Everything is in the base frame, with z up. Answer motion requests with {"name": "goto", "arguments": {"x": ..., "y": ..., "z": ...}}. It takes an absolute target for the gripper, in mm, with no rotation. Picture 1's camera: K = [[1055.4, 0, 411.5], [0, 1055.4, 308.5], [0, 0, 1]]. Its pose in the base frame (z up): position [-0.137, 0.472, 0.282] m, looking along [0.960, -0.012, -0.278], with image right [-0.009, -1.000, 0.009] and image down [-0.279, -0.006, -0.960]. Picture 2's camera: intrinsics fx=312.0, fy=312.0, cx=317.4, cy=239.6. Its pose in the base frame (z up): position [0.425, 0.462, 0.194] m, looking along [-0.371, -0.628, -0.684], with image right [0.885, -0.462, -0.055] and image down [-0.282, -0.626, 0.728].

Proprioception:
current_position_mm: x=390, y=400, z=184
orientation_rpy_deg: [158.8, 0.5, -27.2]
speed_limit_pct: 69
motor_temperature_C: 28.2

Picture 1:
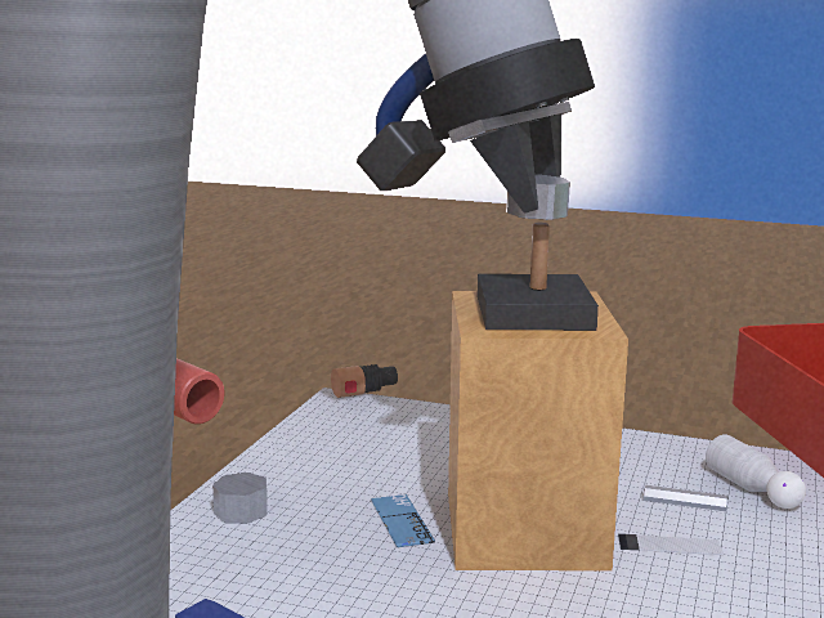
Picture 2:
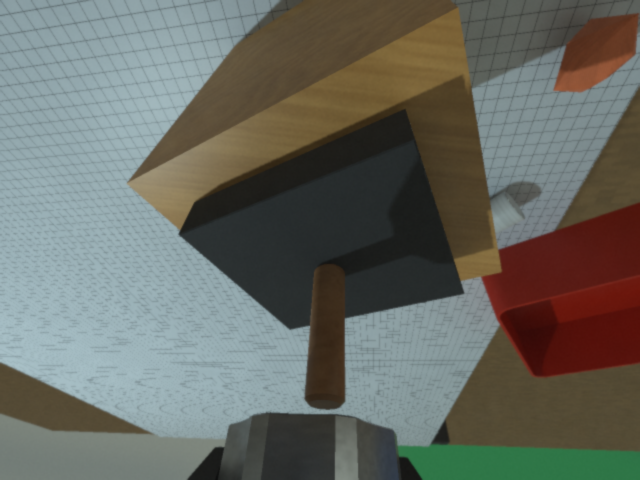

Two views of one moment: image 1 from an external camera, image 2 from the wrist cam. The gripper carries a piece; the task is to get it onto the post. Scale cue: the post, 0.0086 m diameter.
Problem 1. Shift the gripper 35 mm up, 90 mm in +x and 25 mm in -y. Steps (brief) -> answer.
Now at x=390, y=400, z=184
Move by x=90, y=-25, z=35
x: 390 + 90 = 480
y: 400 - 25 = 375
z: 184 + 35 = 219
=> {"name": "goto", "arguments": {"x": 480, "y": 375, "z": 219}}
